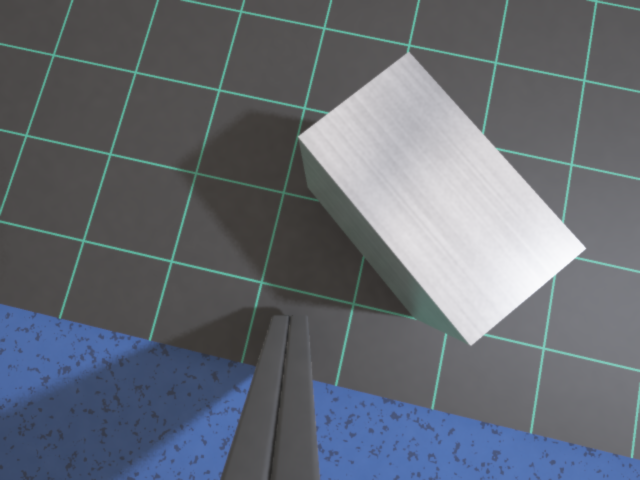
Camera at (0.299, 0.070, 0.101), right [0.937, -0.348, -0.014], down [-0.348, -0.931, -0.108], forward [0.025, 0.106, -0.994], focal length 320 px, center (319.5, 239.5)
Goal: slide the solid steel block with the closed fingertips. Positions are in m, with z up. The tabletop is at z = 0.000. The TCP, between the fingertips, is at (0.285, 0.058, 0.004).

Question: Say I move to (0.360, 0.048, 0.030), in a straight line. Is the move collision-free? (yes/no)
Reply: no

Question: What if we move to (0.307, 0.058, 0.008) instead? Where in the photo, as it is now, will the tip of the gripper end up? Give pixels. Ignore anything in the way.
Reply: (363, 302)

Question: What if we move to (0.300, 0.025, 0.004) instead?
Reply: (381, 421)
